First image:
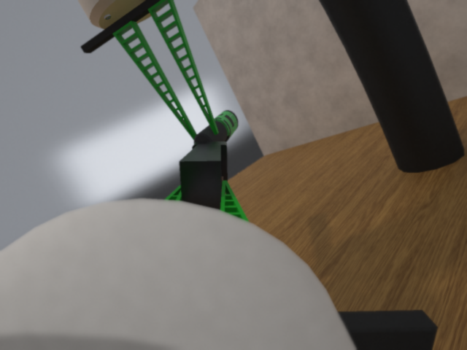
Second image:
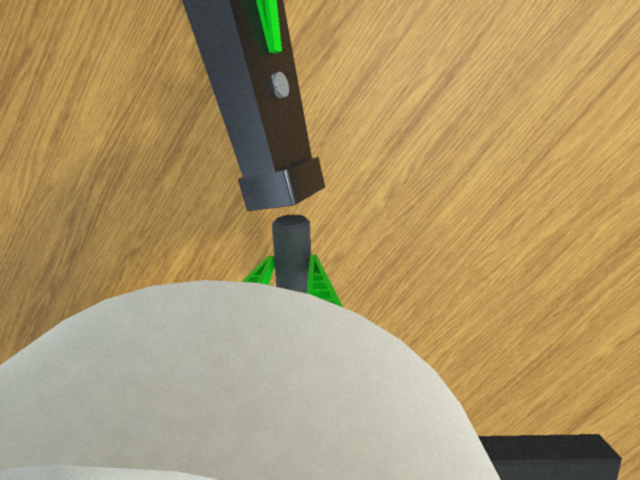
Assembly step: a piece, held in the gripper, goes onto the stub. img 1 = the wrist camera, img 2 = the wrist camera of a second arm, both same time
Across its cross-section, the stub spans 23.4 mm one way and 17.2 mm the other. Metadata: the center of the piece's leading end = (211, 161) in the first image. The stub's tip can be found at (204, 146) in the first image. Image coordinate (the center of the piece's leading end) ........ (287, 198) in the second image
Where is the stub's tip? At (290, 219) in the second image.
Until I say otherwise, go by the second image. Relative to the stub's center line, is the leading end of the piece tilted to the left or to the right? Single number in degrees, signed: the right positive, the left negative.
11

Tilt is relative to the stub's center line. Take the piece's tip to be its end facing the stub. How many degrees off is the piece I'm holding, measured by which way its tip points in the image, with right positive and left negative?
11°

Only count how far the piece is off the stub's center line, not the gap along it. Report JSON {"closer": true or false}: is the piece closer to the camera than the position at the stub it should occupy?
{"closer": false}

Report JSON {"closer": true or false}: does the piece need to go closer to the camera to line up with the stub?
{"closer": true}

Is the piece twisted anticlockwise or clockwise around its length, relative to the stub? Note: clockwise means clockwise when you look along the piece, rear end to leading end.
clockwise
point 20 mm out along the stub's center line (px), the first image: (197, 152)
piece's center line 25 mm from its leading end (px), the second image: (274, 146)
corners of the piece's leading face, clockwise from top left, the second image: (245, 211), (281, 193), (326, 186), (295, 205)
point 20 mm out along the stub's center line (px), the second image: (288, 174)
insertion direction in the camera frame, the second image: [0.03, 0.95, 0.30]
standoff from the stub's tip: 6.9 mm
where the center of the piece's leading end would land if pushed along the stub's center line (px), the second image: (288, 213)
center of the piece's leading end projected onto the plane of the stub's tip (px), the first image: (213, 158)
